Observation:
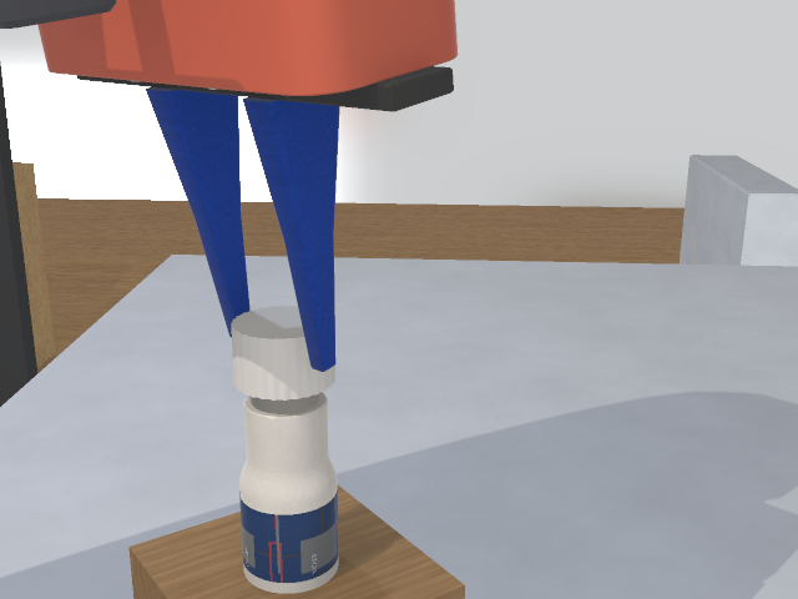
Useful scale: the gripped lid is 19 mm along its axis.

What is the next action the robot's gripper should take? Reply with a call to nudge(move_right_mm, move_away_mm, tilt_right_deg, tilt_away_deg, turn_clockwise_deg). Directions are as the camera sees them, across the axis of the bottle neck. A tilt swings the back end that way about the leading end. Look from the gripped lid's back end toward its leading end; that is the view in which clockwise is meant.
nudge(0.0, 0.0, 0, 0, 0)
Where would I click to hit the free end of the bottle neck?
(285, 399)
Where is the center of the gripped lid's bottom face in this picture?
(284, 380)
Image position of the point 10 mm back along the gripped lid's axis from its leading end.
(283, 350)
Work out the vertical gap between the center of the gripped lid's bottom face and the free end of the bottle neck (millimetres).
6.7
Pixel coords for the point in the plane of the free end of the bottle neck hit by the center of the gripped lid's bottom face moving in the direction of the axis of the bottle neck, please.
(285, 399)
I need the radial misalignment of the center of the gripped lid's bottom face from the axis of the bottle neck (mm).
0.0
